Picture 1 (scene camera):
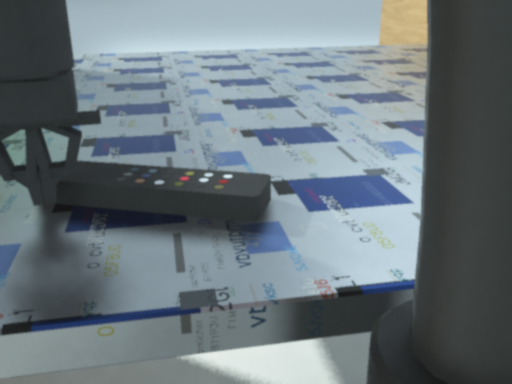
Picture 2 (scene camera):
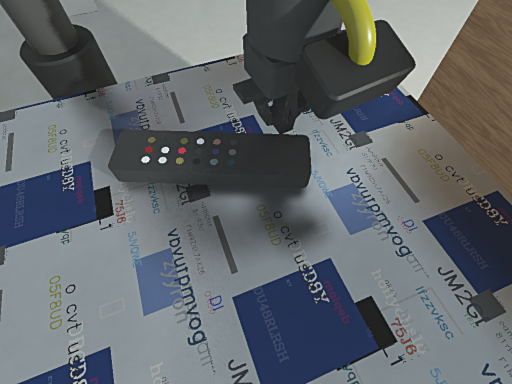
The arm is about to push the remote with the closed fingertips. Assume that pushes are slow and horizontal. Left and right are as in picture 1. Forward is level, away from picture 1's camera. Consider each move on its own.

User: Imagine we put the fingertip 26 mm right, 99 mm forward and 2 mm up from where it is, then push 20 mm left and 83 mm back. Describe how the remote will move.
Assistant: It slides, and turns counterclockwise by about 30° (seen from above).

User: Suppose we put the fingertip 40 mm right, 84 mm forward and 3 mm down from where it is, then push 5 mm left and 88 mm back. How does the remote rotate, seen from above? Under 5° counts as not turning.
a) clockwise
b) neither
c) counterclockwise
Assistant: c

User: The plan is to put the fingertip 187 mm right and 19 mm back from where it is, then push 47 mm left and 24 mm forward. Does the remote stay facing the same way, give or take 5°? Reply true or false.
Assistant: true

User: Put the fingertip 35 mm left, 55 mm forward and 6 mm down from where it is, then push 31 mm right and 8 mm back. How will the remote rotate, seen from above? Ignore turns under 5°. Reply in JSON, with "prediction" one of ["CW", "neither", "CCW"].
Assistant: {"prediction": "neither"}

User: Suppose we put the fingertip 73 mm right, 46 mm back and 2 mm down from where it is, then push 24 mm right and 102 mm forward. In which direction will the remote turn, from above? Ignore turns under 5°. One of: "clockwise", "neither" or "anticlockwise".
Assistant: anticlockwise

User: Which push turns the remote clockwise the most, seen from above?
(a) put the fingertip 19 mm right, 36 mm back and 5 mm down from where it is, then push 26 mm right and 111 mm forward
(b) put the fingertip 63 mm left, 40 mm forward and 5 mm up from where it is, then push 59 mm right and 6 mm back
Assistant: (a)
